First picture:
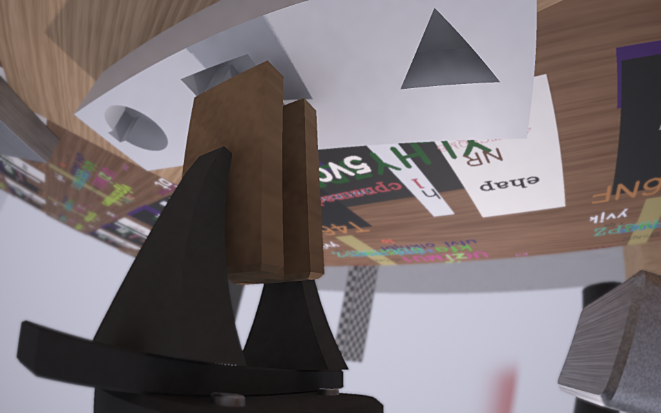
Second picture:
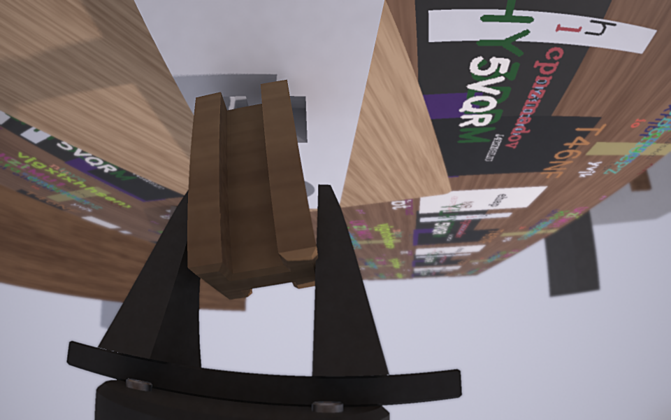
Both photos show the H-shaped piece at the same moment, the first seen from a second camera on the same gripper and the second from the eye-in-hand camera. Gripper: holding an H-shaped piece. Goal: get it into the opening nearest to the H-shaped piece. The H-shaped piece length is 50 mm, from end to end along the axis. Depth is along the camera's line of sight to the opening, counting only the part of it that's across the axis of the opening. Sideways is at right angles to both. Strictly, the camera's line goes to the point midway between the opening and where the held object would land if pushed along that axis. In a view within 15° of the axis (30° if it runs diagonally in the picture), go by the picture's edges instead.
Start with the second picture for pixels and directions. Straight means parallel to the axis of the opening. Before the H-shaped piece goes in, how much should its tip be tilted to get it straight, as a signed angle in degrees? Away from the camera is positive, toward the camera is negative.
-13°
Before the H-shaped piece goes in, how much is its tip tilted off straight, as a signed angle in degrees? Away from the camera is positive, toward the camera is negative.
+13°
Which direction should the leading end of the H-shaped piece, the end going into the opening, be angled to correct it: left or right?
right
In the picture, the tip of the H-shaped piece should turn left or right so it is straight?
right
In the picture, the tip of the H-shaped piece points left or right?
left
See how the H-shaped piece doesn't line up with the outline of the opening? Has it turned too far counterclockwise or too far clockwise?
counterclockwise
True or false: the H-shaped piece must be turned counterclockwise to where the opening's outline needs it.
False
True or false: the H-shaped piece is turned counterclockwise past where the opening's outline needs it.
True
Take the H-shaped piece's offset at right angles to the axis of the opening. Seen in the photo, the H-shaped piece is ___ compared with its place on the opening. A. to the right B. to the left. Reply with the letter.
B
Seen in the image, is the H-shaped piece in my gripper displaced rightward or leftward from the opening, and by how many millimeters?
Leftward, 4.8 mm
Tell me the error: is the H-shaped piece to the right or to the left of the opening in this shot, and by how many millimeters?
To the left, 4.8 millimeters
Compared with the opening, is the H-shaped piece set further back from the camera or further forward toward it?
Further forward
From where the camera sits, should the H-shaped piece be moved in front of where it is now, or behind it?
behind
